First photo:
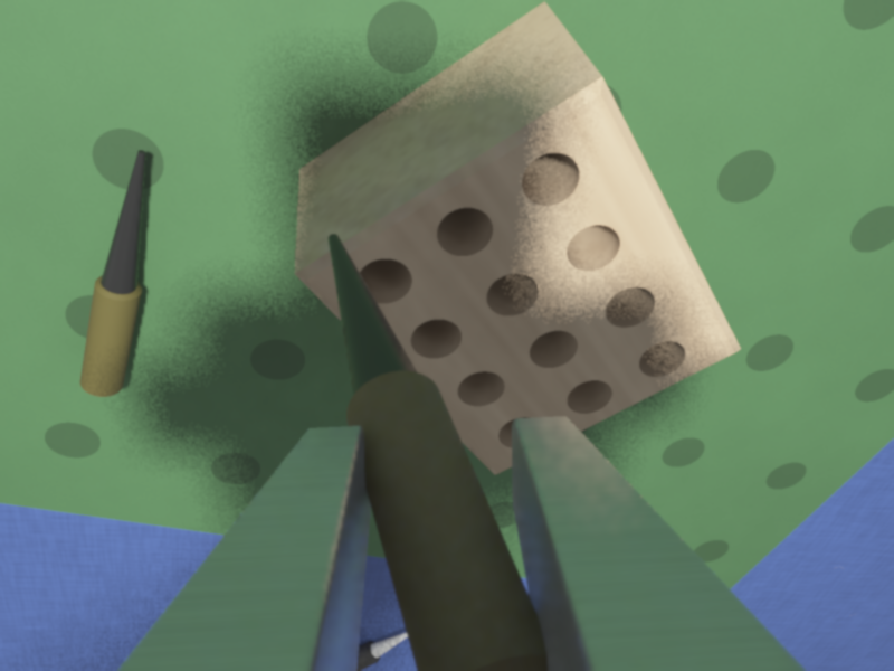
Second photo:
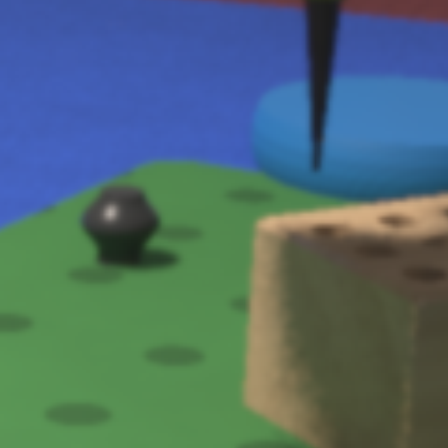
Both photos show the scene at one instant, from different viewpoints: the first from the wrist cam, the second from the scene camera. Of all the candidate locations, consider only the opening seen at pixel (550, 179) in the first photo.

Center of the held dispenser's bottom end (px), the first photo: (333, 238)
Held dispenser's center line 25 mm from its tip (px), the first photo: (367, 334)
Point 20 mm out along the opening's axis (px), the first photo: (578, 235)
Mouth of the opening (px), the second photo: (333, 229)
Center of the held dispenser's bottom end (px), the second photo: (316, 171)
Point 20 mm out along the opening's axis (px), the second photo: (339, 148)
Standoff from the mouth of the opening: 2.47 cm
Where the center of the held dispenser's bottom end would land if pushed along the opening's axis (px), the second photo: (308, 278)
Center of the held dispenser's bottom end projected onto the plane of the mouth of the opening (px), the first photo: (331, 164)
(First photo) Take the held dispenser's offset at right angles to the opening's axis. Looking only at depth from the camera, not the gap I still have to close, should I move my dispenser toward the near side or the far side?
Toward the far side.
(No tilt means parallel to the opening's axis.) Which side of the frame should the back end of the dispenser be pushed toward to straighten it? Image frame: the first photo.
Left
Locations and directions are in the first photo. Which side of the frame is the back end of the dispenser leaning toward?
Right
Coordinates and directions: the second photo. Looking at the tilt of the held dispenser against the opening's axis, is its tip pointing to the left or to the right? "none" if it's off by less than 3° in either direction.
none
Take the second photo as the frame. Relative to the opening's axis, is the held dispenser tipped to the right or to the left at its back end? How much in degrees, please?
1° left
